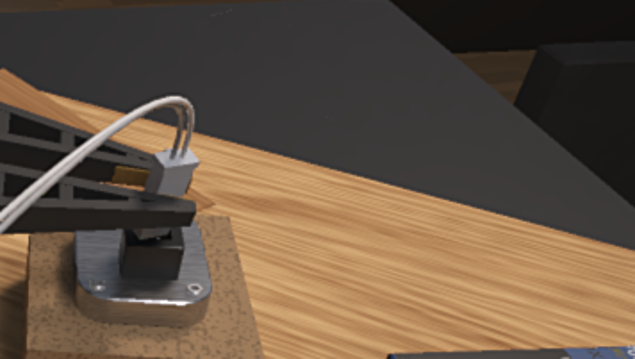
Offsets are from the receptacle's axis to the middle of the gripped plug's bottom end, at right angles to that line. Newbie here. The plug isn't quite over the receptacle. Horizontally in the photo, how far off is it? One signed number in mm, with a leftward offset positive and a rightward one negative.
+1.5 mm
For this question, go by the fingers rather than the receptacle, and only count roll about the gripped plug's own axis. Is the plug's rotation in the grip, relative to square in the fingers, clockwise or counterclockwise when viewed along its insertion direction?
Counterclockwise
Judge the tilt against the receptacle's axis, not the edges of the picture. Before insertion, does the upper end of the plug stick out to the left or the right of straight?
right
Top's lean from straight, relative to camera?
6° toward the camera.
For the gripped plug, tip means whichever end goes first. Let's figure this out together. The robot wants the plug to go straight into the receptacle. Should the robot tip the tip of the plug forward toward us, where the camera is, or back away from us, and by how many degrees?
Forward toward us, 6 degrees.
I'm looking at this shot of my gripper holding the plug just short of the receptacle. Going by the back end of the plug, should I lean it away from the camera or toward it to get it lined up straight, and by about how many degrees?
Away from the camera, 6°
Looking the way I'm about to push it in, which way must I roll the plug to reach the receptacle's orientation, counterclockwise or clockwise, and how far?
Clockwise, 27°.
